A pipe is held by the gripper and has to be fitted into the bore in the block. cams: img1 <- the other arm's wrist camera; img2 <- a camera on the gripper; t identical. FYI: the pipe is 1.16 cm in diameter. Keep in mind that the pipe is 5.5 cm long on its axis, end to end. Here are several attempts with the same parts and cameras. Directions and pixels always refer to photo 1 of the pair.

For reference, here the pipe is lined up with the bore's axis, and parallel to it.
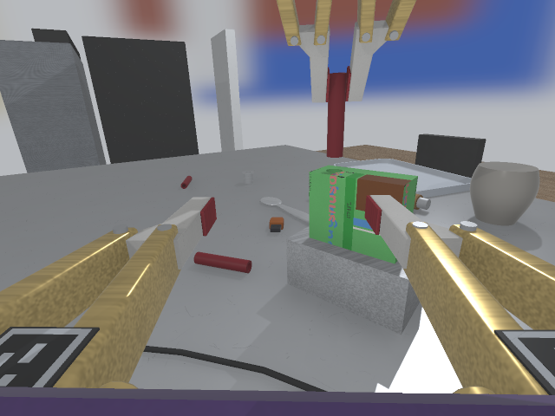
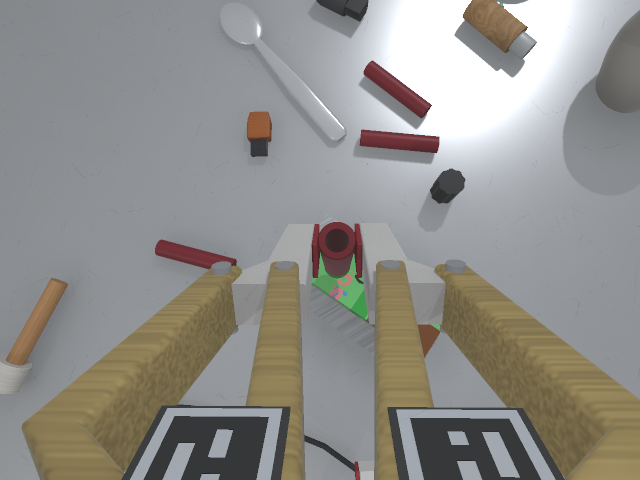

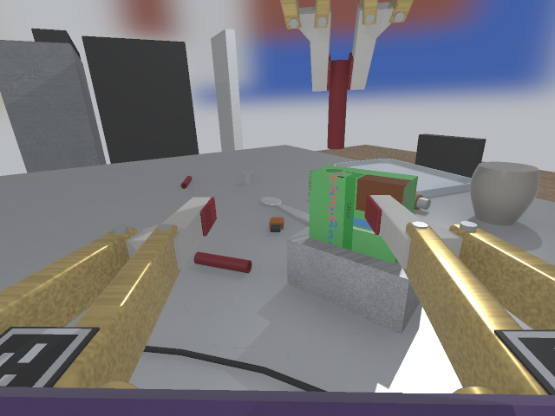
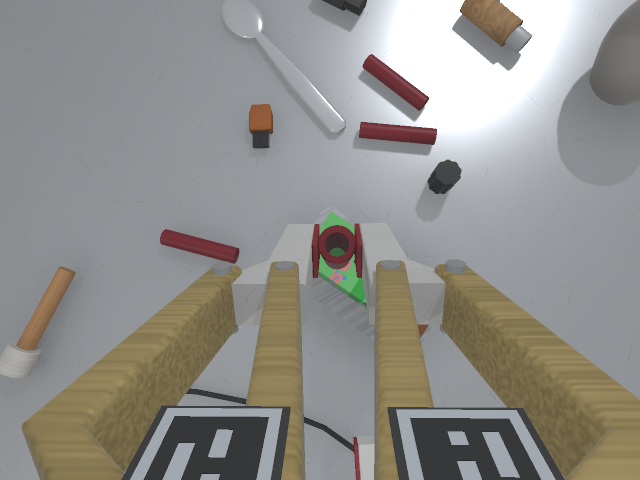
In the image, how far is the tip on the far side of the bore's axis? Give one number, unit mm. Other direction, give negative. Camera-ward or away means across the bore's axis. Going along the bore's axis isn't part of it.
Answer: -4.5

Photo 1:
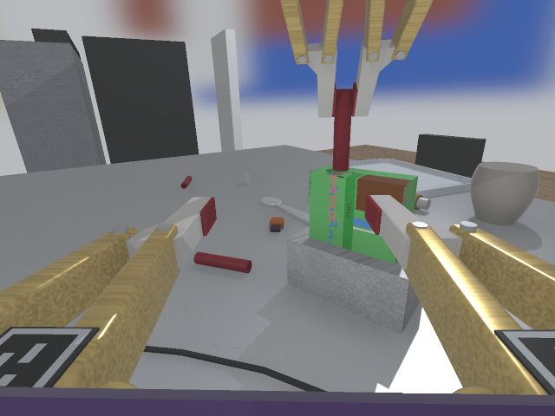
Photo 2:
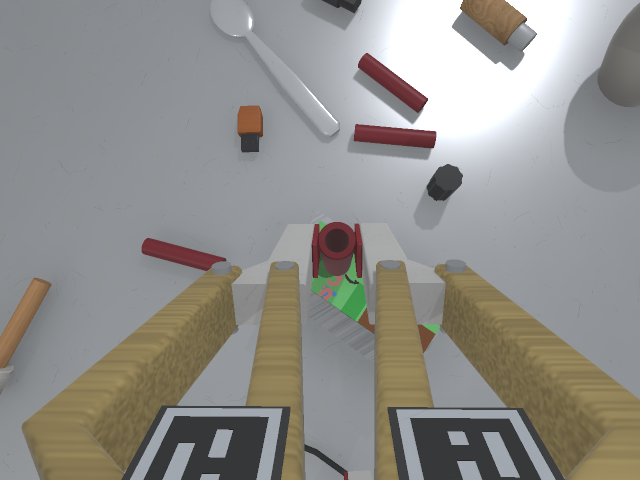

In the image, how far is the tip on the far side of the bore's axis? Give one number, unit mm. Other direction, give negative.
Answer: 1.1

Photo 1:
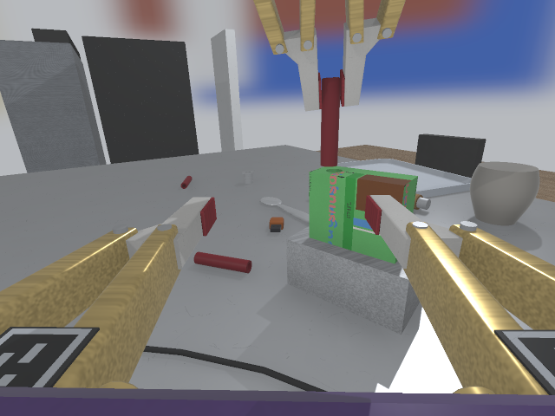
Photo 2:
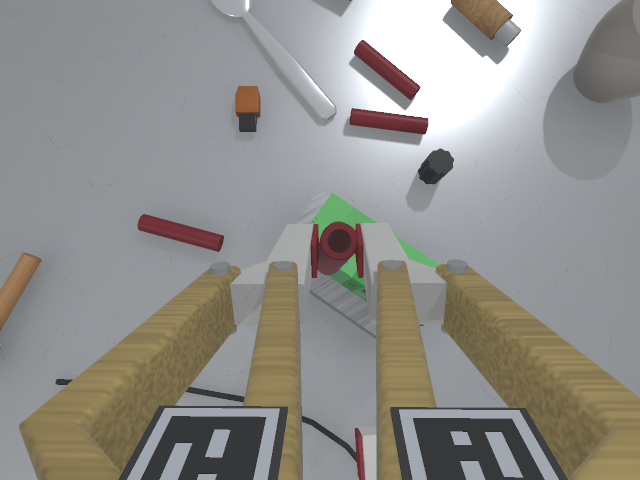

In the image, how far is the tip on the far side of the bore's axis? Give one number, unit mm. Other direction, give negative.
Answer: -13.9

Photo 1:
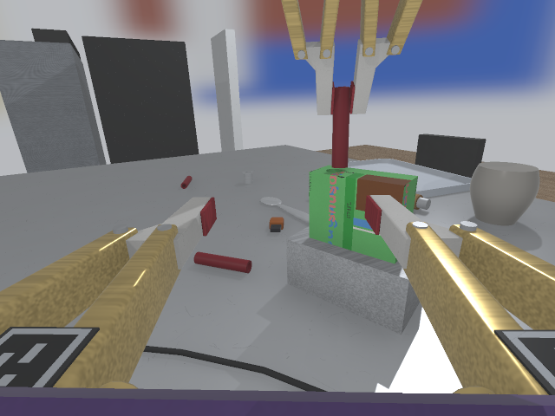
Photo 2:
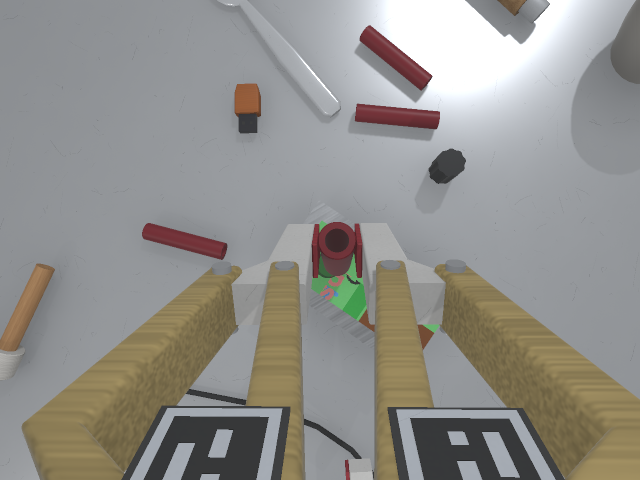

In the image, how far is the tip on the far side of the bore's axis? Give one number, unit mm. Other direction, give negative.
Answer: 1.3
